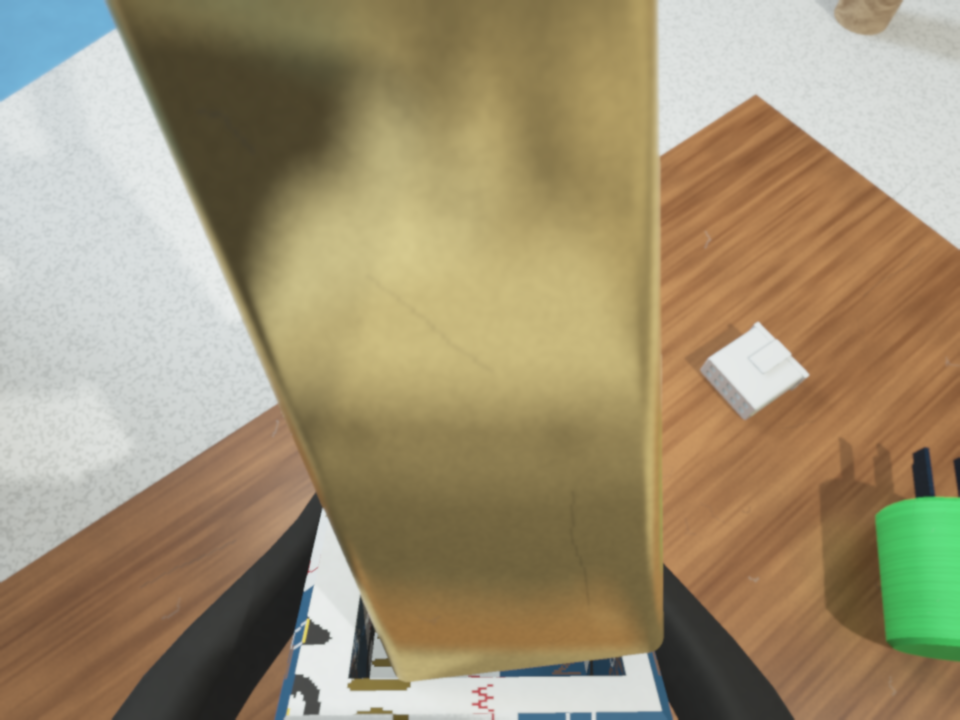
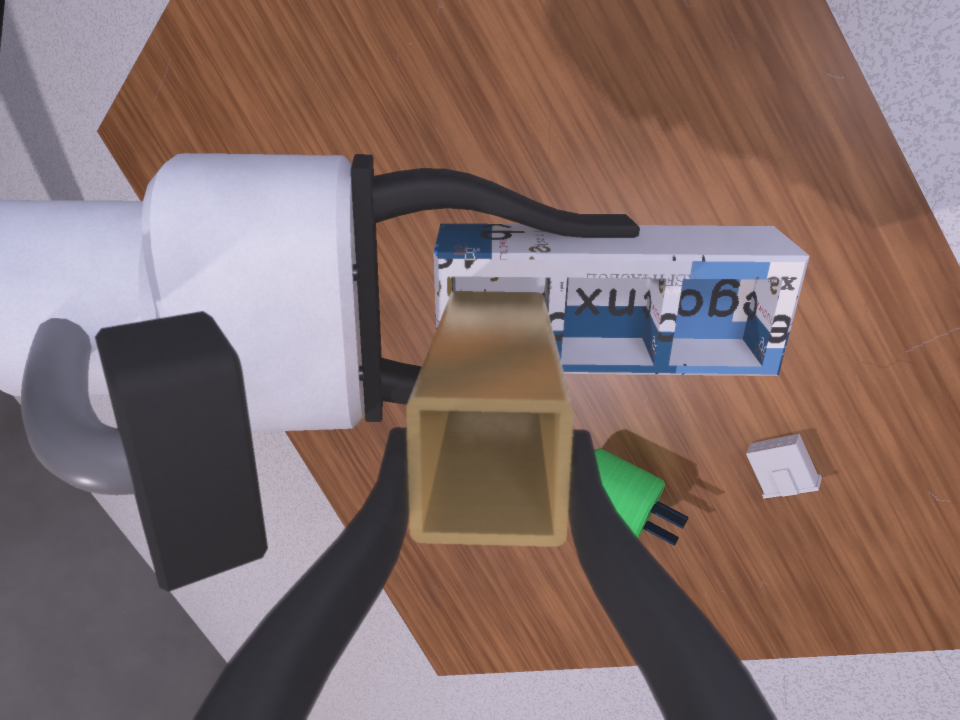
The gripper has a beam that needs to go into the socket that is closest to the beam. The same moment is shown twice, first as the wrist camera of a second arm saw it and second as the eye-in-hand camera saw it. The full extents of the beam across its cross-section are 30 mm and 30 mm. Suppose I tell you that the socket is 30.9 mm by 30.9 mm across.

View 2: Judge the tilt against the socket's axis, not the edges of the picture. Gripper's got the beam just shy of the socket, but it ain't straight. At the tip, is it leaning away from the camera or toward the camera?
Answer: Away

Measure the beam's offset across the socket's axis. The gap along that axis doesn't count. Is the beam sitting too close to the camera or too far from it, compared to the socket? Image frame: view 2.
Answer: Too far

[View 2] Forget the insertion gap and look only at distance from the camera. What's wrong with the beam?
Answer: Too far from the camera.

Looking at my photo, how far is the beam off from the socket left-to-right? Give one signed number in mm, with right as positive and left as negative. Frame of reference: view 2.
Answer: -1.4 mm

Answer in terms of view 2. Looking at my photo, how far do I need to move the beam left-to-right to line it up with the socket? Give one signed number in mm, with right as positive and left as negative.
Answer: +1.4 mm
